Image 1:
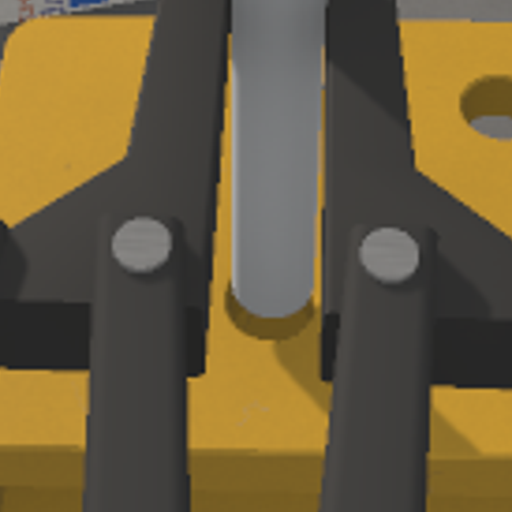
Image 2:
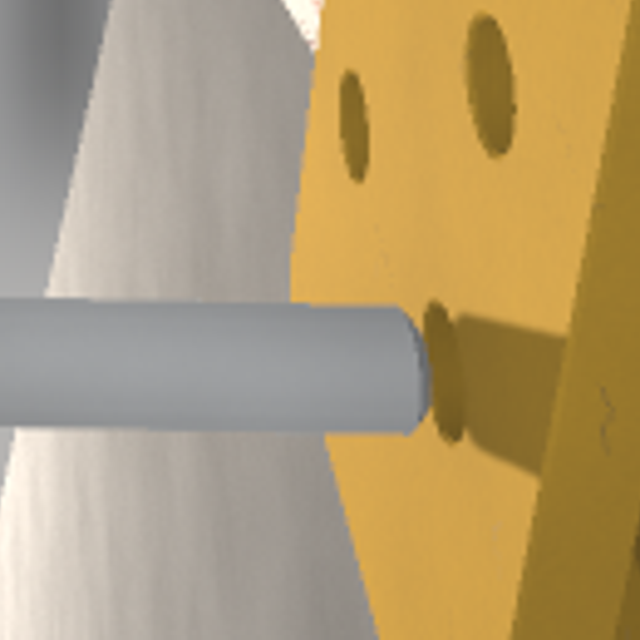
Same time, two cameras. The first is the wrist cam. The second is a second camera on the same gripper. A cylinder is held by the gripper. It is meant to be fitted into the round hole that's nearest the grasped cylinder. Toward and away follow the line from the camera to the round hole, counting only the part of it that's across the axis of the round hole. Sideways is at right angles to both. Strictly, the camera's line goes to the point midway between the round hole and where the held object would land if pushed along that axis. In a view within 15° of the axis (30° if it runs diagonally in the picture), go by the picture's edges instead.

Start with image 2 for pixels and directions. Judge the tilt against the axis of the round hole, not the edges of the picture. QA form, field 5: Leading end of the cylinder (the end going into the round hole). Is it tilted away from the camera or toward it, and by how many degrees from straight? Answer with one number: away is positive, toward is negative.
2°
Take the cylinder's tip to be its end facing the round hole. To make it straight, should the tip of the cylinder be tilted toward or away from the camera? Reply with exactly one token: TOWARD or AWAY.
TOWARD
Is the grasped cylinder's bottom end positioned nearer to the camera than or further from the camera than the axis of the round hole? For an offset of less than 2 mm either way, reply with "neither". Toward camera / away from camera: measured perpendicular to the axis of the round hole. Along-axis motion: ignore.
neither
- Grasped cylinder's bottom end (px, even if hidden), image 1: (272, 288)
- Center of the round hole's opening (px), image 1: (270, 299)
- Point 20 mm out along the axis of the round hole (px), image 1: (267, 184)
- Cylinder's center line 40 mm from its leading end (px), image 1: (277, 43)
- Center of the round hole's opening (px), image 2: (442, 372)
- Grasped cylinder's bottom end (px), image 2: (417, 369)
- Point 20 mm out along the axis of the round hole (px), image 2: (198, 370)
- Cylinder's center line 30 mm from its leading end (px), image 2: (50, 362)
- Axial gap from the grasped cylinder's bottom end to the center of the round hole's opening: 2 mm
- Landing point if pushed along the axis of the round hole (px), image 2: (443, 370)
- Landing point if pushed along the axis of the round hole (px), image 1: (272, 299)
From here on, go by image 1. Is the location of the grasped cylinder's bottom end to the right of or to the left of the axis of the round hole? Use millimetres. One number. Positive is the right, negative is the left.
0
